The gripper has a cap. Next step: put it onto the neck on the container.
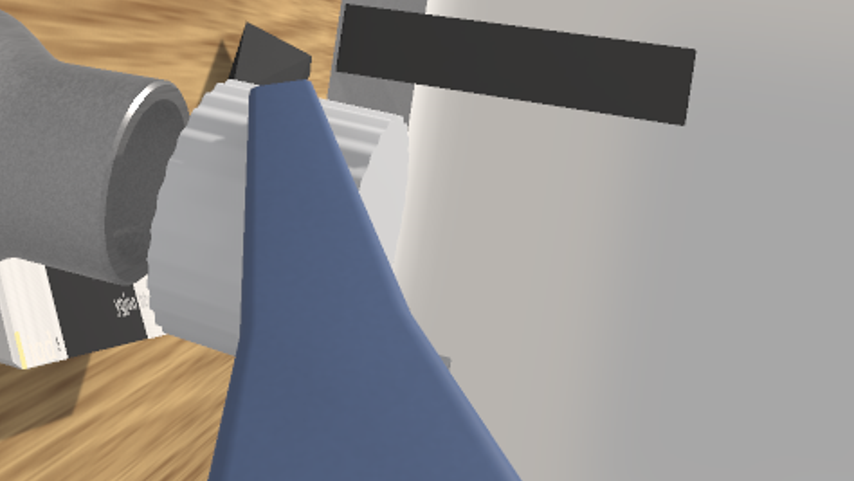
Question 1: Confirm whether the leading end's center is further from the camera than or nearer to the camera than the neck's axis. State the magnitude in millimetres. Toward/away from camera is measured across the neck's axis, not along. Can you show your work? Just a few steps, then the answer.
Leading end at (206, 205), neck at (152, 182)
Gap along the axis ≈ 8.0 mm
Pushed straight on, it lands at (152, 193)
Its miss has a component of 2.9 px further from the camera
Scale that way ≈ 2.86 px/mm
Offset = 2.9 / 2.86 = 1.0 mm
Answer: Further, 1.0 mm

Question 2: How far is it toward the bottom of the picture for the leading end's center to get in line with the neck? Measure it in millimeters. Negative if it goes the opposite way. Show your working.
Leading end at (206, 205), neck at (152, 182)
Gap along the axis ≈ 8.0 mm
Pushed straight on, it lands at (152, 193)
Its miss has a component of 10.7 px toward the bottom of the picture
Scale that way ≈ 7.48 px/mm
Offset = 10.7 / 7.48 = 1.4 mm
Answer: -1.4

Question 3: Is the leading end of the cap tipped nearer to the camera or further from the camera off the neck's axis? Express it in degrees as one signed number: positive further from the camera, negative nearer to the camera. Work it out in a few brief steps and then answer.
If it were straight, the cap would be seen about 70° from end-on
It's seen about 70° from end-on
Its tail end leans 70 - 70 = 0°
Answer: 0

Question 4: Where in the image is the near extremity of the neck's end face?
(110, 173)

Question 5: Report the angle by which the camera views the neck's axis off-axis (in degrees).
67°

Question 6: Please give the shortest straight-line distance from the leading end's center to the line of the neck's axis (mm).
1.8 mm
